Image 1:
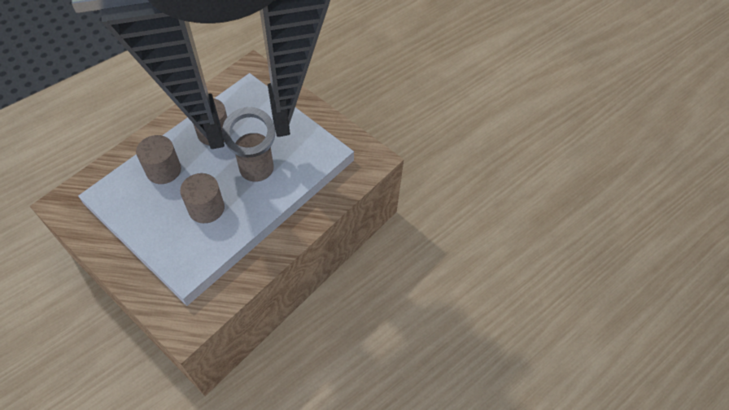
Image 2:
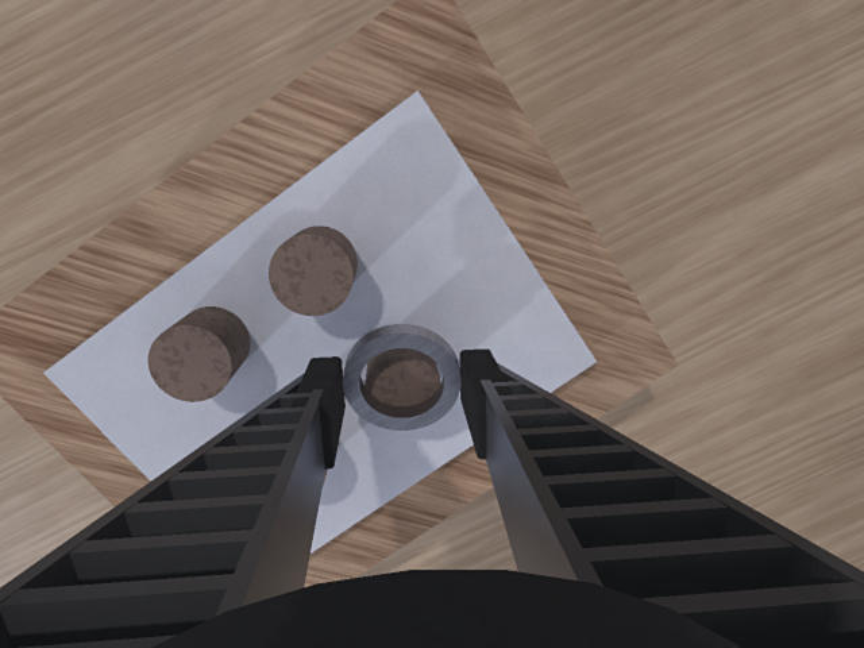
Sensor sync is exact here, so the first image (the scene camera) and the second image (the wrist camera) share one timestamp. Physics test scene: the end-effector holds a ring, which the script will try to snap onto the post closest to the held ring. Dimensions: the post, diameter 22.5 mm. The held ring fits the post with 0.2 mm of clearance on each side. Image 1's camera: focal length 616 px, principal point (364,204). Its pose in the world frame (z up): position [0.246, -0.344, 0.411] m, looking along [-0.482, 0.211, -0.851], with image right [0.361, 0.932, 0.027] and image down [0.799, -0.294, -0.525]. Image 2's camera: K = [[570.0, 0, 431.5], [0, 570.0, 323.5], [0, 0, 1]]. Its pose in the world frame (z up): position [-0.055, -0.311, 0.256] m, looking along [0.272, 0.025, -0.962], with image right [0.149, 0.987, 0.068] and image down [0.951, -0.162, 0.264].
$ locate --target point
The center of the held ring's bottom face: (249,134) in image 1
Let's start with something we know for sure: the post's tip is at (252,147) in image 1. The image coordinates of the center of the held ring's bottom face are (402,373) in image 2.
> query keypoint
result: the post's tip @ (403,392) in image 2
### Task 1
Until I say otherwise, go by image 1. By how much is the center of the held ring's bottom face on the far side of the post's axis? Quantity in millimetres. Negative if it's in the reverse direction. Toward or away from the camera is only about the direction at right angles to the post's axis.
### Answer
+7
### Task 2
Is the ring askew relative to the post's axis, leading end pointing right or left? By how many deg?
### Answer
2.3 degrees right
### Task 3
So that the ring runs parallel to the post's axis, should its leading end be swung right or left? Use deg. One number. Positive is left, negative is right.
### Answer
+2.3
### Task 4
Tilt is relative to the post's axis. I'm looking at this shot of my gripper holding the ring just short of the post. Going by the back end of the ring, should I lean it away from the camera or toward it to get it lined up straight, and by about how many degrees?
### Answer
Away from the camera, 13.6°
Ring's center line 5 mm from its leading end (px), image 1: (248,130)
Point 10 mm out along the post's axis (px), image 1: (250,137)
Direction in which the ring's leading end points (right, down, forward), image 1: [-0.05, 0.31, 0.95]
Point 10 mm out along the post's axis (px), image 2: (404,406)
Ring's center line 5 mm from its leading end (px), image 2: (402,383)
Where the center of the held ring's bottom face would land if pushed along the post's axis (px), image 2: (402,368)
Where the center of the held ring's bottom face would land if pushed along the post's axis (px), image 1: (250,137)
